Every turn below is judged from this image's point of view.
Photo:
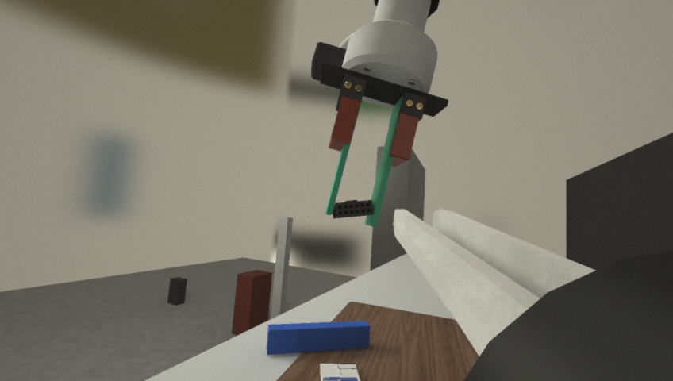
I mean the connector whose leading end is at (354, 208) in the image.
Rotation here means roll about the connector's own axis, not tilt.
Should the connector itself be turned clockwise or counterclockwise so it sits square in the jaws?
clockwise
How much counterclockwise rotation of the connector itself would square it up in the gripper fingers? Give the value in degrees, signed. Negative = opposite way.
-20
